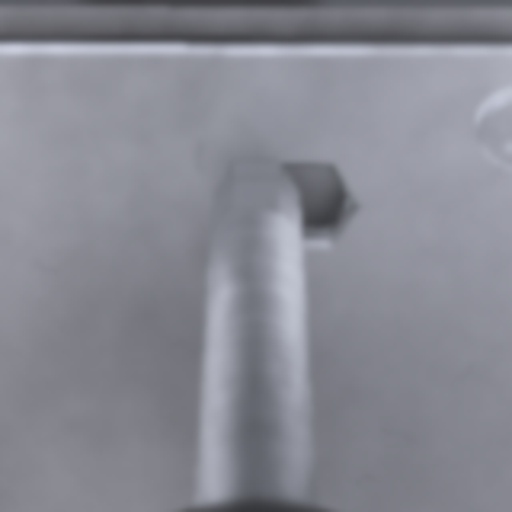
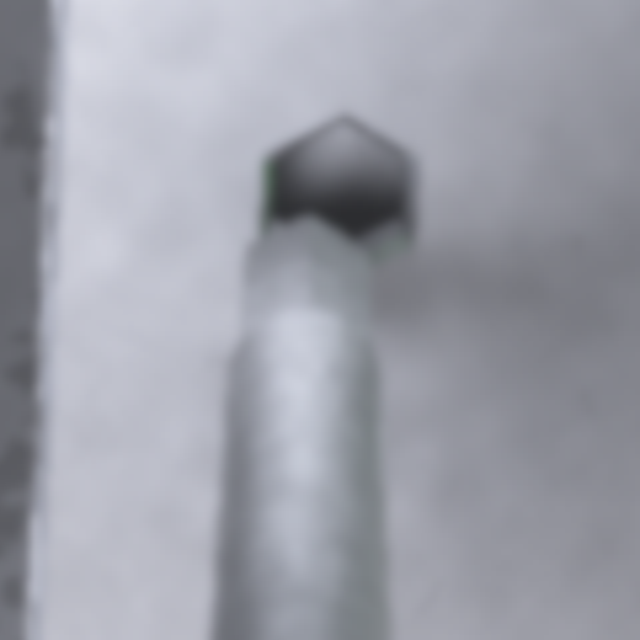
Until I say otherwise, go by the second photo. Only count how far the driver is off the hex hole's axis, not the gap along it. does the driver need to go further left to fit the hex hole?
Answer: no
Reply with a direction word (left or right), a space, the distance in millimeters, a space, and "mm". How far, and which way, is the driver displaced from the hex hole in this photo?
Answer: left 2.2 mm
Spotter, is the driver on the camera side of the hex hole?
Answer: No
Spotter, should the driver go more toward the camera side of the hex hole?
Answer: Yes
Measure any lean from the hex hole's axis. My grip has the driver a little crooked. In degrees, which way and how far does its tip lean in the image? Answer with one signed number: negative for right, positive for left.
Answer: -5°
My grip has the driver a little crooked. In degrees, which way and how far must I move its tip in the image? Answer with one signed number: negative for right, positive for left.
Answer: 5°
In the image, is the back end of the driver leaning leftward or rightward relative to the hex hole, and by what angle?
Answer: Leftward, 5°
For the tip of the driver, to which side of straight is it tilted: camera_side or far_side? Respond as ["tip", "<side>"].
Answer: ["tip", "far_side"]
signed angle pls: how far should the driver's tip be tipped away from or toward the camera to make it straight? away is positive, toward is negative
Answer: -3°
